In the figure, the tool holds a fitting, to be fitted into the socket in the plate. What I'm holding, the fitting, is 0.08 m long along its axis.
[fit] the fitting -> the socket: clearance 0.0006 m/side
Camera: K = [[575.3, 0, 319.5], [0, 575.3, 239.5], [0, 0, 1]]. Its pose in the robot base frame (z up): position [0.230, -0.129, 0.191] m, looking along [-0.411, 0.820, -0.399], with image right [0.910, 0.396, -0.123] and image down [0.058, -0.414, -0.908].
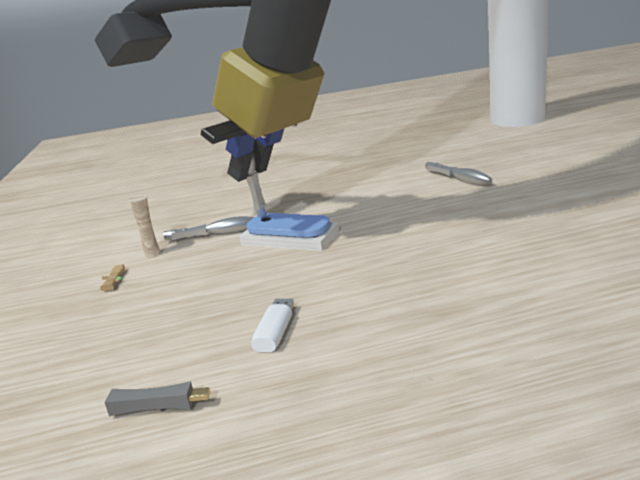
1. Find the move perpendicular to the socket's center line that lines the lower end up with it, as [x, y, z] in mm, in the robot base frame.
[3.9, -1.7, 0.0]
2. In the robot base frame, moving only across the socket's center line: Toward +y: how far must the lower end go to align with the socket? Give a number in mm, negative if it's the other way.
-1.7
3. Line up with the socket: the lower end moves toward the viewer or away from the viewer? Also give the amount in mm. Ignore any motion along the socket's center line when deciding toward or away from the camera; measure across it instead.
Unclear from this view: probably between 9.0 mm toward and 1.0 mm away. I'd look again from closer, or from another side.
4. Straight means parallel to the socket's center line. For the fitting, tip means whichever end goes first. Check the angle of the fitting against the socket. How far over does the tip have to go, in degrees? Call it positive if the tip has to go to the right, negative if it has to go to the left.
-5°
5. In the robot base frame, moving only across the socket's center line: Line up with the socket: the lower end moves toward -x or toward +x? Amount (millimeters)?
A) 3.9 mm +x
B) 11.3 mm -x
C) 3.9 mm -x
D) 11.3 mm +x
A
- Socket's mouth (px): [266, 219]
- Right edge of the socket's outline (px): [271, 218]
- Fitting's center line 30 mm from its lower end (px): [253, 180]
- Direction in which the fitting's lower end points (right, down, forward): [0.20, 0.89, 0.40]
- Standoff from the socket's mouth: 3.0 mm
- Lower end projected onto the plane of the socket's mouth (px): [262, 218]
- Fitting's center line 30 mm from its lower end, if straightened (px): [256, 180]
